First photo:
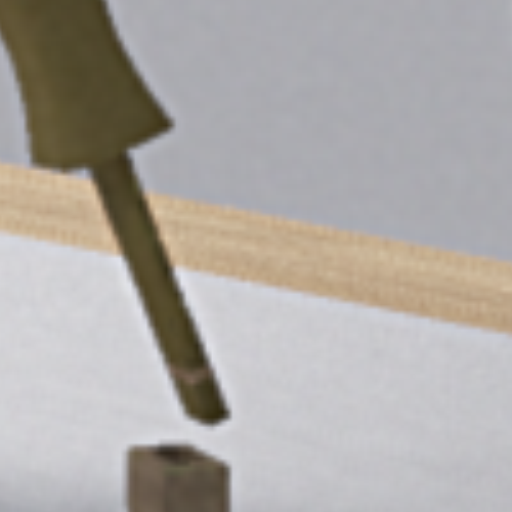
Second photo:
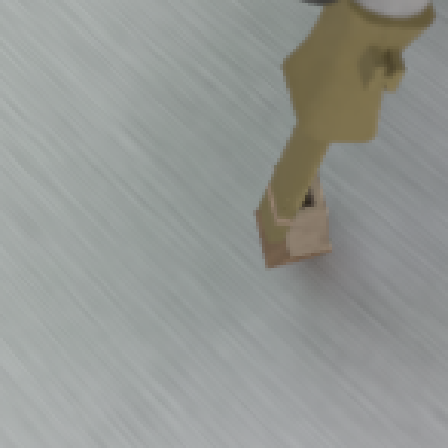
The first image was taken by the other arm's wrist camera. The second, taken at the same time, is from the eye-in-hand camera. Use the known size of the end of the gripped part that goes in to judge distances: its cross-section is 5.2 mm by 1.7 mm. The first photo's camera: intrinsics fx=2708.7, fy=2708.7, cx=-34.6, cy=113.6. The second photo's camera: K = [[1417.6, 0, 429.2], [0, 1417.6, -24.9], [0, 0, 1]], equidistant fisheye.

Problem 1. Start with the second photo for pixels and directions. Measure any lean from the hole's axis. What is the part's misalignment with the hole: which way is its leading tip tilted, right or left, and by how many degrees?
Left, 20 degrees
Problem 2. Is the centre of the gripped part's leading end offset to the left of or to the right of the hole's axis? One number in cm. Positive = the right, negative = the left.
-0.37
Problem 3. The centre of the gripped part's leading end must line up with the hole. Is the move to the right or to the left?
Right
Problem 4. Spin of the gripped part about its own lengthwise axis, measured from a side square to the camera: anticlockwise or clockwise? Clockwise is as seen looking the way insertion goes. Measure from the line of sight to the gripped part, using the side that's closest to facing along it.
Anticlockwise
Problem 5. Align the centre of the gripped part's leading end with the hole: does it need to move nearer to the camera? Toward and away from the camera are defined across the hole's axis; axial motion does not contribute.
No
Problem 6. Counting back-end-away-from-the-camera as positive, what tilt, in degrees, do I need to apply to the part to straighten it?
-2 degrees
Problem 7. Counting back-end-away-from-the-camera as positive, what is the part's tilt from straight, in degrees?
2 degrees
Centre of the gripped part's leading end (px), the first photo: (208, 417)
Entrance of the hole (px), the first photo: (176, 454)
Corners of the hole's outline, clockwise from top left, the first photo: (145, 447), (179, 444), (208, 460), (173, 463)
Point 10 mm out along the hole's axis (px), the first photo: (172, 308)
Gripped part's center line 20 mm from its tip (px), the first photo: (106, 158)
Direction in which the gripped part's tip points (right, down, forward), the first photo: [0.37, 0.92, 0.15]
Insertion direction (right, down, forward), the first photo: [0.03, 1.00, 0.07]
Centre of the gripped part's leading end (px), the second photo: (270, 224)
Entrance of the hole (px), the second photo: (300, 187)
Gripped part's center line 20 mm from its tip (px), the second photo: (326, 104)
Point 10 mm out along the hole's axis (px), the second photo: (295, 131)
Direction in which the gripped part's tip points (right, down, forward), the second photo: [-0.36, 0.72, 0.59]
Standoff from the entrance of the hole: 0.13 cm
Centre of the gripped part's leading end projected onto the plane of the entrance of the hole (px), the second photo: (271, 231)
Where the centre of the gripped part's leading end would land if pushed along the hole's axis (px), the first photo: (209, 435)
